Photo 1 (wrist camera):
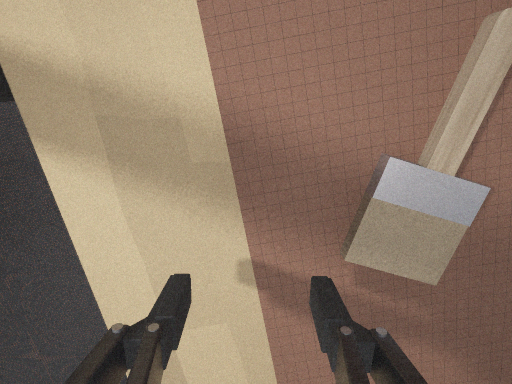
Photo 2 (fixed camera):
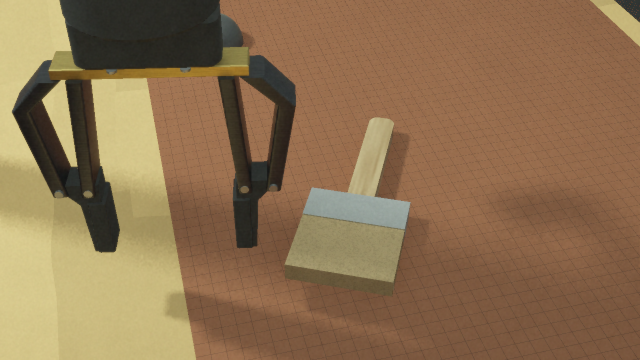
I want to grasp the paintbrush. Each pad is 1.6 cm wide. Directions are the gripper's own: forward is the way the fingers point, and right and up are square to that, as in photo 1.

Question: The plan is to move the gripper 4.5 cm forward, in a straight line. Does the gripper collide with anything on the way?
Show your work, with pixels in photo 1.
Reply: Path of the gripper's tip: (250, 289) to (251, 250)
Height above the table: 3.9 cm to -0.6 cm
After 4.0 cm, a finger hits the table at (302, 243).
Answer: Yes

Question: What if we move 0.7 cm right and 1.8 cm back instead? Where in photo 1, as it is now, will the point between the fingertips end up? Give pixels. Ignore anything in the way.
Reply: (264, 310)

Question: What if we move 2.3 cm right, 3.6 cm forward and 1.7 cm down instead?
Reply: (284, 279)

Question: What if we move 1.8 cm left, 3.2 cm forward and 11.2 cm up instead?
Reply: (223, 80)

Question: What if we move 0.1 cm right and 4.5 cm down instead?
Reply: (251, 352)
